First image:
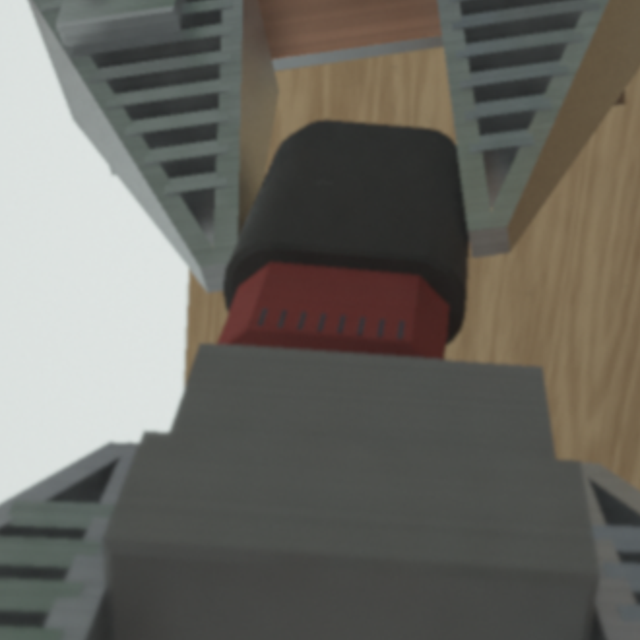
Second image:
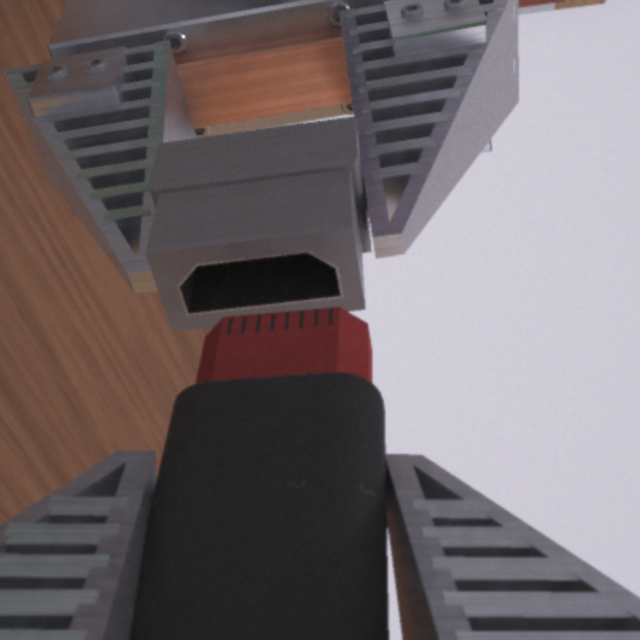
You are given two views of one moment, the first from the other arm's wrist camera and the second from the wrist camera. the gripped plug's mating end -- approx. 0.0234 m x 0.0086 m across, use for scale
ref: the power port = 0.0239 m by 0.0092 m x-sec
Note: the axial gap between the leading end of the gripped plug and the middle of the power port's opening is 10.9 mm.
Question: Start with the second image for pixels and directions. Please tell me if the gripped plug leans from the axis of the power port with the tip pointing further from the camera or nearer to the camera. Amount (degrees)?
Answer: 0 deg
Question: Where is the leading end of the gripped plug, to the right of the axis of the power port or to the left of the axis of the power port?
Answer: Right
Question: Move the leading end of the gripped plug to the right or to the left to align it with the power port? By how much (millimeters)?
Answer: 4.6 mm left
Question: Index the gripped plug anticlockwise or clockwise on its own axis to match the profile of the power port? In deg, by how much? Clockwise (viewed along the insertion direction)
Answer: 0 deg
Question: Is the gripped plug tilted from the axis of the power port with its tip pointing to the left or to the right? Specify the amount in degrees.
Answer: 3 deg right
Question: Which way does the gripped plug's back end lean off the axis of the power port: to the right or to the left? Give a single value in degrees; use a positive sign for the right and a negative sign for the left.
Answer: -3
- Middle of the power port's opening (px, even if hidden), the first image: [366, 429]
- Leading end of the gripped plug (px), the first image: [327, 371]
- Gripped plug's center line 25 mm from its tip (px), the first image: [353, 257]
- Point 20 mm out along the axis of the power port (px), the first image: [376, 321]
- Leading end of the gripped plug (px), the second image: [286, 333]
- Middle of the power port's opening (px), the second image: [258, 282]
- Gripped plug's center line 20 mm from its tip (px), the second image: [275, 442]
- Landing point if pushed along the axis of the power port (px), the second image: [288, 283]
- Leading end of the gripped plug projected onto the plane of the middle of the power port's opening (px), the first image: [317, 434]
